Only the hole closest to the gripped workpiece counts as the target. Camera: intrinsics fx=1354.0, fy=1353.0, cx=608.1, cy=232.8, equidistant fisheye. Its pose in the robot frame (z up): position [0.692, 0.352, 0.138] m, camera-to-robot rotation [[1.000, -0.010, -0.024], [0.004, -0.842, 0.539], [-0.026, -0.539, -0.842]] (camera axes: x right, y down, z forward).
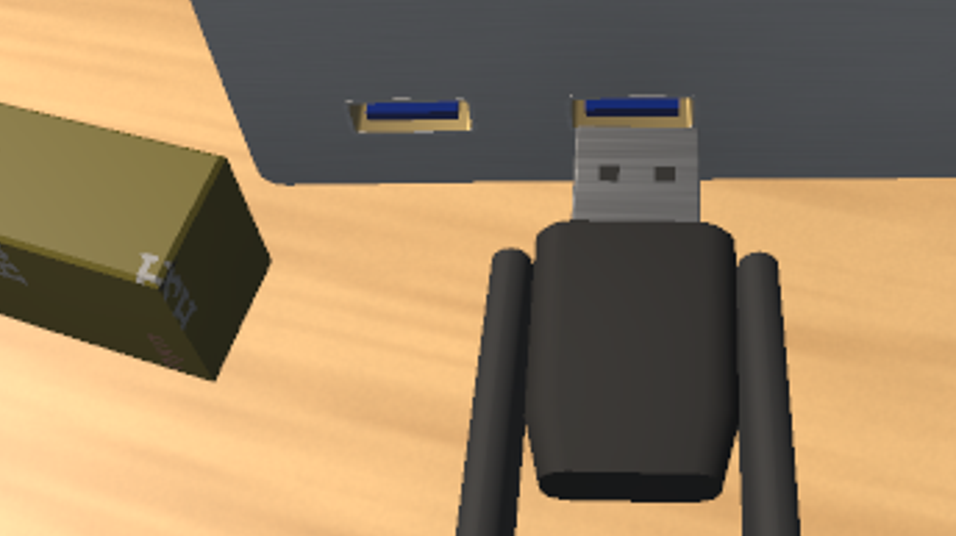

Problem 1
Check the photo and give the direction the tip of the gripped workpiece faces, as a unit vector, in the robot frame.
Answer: [0.02, 1.00, 0.01]

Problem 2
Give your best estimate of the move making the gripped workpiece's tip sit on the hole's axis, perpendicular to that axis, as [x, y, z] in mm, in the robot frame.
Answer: [-0.5, 0.0, -1.8]

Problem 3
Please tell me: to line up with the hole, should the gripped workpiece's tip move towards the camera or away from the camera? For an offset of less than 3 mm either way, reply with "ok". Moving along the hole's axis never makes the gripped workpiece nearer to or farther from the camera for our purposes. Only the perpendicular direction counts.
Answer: ok

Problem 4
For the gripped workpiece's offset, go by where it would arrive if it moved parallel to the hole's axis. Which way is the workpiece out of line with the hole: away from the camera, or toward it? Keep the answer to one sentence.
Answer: It is out of line toward the camera.

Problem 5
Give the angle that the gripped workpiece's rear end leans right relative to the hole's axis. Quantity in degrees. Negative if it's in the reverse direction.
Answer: -1

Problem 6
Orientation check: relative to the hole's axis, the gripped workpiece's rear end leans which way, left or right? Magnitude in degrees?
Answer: 1° left

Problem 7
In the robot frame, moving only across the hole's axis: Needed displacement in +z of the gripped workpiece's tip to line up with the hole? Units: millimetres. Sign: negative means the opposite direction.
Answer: -2
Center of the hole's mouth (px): x=632, y=113
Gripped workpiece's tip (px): x=637, y=139
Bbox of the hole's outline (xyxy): [570, 97, 693, 128]
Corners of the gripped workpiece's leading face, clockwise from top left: x=576, y=124, x=699, y=126, x=697, y=153, x=577, y=151
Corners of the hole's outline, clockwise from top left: x=570, y=99, x=693, y=97, x=692, y=127, x=572, y=128
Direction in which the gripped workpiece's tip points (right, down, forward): [0.03, -0.85, 0.53]
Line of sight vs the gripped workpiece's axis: 54°
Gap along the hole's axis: 5 mm
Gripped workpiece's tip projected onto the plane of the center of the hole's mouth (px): x=637, y=102
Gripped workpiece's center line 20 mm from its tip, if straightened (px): x=639, y=316
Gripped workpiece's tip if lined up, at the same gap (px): x=632, y=149
